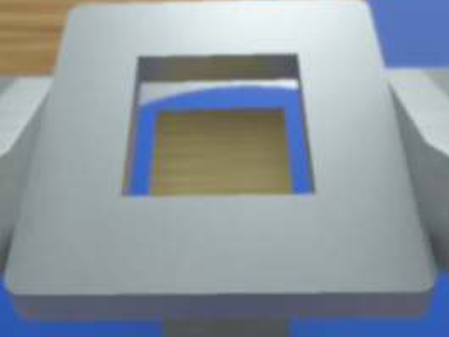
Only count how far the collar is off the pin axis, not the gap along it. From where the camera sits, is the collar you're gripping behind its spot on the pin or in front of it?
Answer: In front
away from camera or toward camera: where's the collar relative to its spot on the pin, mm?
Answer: toward camera, 1 mm
